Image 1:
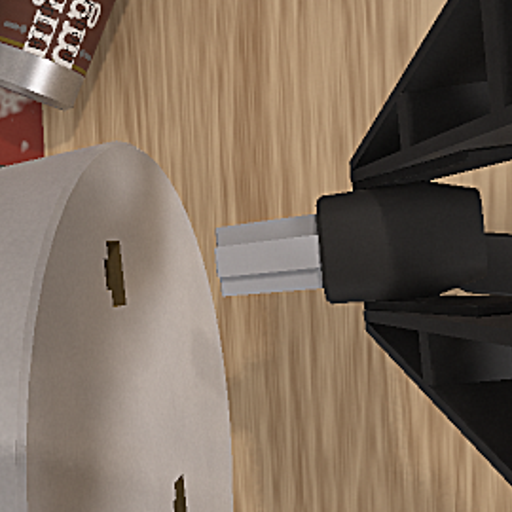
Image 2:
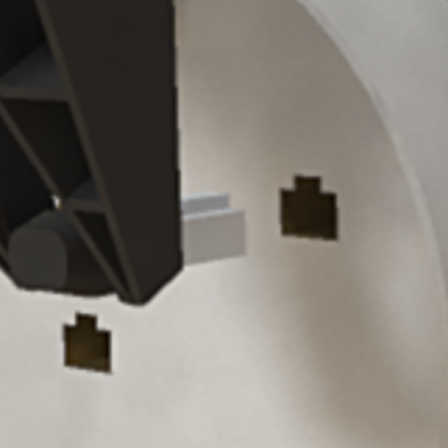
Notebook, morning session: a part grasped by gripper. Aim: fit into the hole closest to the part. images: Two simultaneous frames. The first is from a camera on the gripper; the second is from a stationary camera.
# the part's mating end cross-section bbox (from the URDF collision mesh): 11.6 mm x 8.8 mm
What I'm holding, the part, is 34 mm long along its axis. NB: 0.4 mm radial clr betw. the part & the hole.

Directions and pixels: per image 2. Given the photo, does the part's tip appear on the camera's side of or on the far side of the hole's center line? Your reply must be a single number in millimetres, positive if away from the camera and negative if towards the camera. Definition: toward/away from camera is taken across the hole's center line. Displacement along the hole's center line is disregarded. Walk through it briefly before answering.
Image 2: tip at (219, 229), hole at (308, 214)
Image 1: tip at (222, 261), hole at (116, 273)
Let g be the gap along the axis, d the offset away from image 2's camera, and s the offset downward in image 2
s ≈ 0.0 mm
In image 2 it looks 13.3 mm out along the axis: 0.71 g + 0.71 d = 13.3
In image 1 it looks 0.1 mm across the axis (down is positive): 0.98 d - 0.18 s = 0.1
Solving: g = 18.6 mm, d = 0.1 mm
So: 0.1
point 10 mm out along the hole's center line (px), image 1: (170, 267)
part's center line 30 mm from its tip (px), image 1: (440, 237)
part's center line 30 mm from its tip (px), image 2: (62, 255)
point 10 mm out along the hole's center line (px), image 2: (261, 222)
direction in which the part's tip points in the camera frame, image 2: [0.69, -0.04, 0.72]
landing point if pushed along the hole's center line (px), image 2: (308, 214)
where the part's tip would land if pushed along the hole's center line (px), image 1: (116, 273)
